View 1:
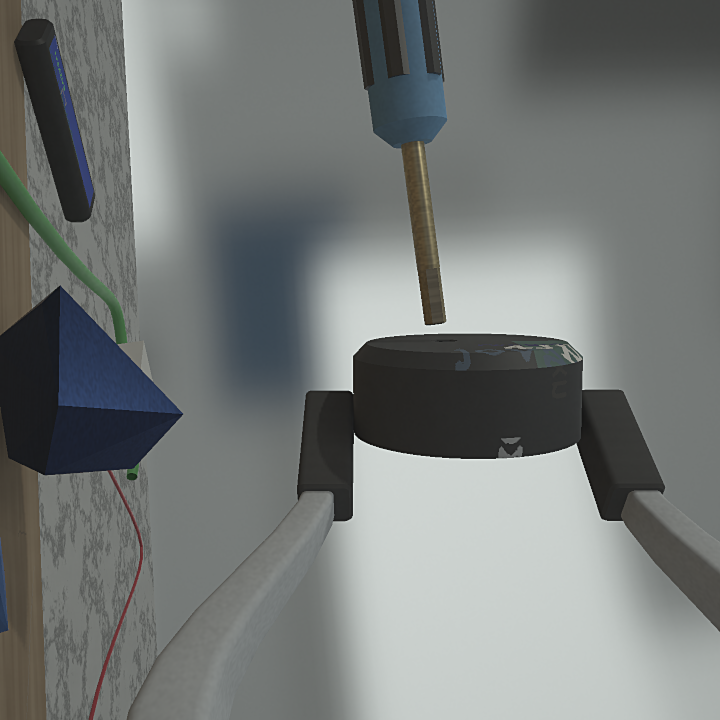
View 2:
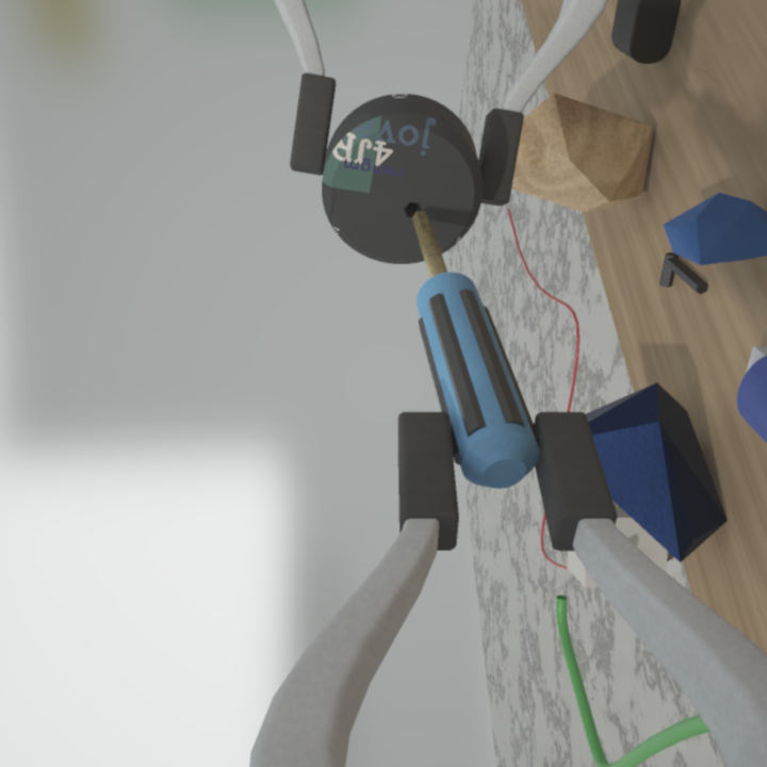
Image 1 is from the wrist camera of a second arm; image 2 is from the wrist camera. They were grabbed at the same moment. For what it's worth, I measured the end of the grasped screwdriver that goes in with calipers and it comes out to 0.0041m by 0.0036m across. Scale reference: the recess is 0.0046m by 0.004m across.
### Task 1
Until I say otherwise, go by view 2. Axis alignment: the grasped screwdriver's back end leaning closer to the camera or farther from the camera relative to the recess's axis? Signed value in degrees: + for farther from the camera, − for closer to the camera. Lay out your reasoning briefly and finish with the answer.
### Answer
Leading end at (420, 217)
50 mm back along its center line: (461, 341)
If it were straight, that would be at (429, 336)
The difference has a component of 8.8 px farther from the camera
At about 4.15 px/mm, that's 8.8 / 4.15 = 2.1 mm
Its back end leans asin(2.1 / 50) = 2° that way, so its leading end points closer to the camera
Final answer: +2

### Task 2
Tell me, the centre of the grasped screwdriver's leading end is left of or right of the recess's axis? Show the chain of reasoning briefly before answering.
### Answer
Leading end at (420, 217), recess at (413, 210)
Gap along the axis ≈ 3.0 mm
Pushed straight in, it lands at (419, 211)
Its miss has a component of 6.2 px right
Scale that way ≈ 4.02 px/mm
Offset = 6.2 / 4.02 = 1.5 mm
Final answer: Right

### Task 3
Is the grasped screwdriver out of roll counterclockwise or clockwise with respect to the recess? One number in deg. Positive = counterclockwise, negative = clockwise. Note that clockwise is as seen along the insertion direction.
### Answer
+9
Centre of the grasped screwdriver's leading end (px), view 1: (435, 324)
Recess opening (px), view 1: (444, 340)
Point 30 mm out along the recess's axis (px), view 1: (445, 171)
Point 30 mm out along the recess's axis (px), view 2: (417, 273)
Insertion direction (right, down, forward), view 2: [0.00, -0.63, 0.77]
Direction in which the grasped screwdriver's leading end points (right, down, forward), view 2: [-0.12, -0.65, 0.75]
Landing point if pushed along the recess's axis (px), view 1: (435, 340)

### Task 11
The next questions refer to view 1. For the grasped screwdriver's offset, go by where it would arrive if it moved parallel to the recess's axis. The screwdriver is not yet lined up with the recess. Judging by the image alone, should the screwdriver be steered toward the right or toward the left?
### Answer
Toward the right
